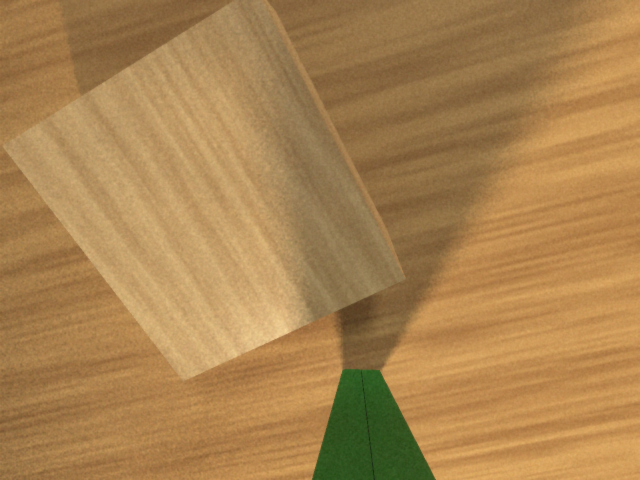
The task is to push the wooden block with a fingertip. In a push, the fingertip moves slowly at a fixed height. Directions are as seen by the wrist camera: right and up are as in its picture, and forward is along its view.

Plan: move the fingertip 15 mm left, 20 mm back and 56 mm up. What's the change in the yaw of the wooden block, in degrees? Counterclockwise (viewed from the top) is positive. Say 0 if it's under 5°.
28

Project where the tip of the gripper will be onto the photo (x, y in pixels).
[301, 161]

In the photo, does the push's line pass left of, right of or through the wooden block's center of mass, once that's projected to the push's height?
Right of it

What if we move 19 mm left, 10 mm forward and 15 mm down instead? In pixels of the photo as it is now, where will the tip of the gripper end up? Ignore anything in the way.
[291, 422]
